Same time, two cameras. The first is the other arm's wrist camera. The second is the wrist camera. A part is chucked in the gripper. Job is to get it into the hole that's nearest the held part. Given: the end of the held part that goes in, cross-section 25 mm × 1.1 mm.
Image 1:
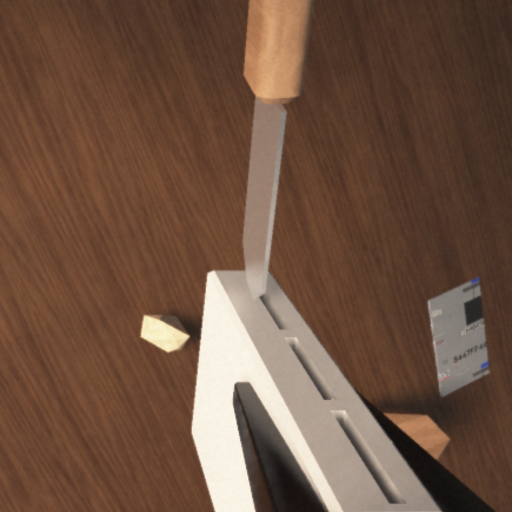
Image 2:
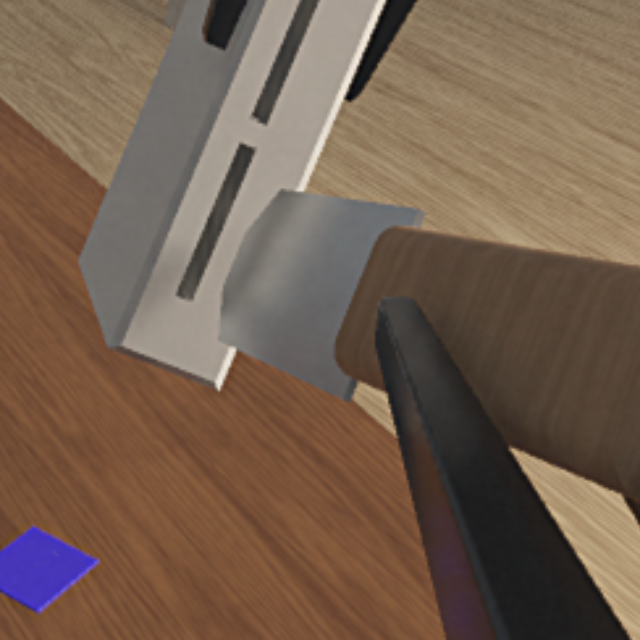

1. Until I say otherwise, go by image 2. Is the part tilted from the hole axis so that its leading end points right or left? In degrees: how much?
8° left
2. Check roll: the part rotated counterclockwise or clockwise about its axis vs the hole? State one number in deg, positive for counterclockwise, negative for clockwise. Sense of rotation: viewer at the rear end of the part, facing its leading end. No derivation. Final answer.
-3
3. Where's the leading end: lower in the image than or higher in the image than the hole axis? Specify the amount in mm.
5 mm lower
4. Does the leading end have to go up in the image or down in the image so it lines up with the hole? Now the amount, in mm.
5 mm up
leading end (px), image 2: [235, 260]
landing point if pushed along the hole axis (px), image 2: [232, 256]
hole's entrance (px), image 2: [215, 222]
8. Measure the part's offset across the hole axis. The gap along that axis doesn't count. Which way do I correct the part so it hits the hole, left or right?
left
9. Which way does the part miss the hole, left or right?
right
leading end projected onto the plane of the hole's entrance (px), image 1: [249, 299]
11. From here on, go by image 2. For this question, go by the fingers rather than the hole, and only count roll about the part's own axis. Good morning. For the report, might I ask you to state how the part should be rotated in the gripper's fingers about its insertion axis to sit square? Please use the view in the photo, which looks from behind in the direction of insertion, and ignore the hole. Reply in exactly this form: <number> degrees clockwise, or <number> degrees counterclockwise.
24 degrees counterclockwise
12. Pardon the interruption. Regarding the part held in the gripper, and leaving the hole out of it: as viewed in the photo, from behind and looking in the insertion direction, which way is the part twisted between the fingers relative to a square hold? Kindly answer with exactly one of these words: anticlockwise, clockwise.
clockwise
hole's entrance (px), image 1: [270, 306]
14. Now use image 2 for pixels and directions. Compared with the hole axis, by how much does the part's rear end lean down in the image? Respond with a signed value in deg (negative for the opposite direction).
-8
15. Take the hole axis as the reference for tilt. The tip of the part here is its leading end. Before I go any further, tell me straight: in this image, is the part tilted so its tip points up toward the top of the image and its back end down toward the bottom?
No
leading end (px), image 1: [250, 289]
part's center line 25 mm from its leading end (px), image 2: [293, 277]
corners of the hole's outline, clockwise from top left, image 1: [251, 285], [261, 285], [291, 329], [279, 329]
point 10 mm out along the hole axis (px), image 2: [227, 236]
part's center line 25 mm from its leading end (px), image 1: [259, 209]
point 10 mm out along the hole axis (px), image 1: [275, 272]
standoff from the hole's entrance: 3 mm
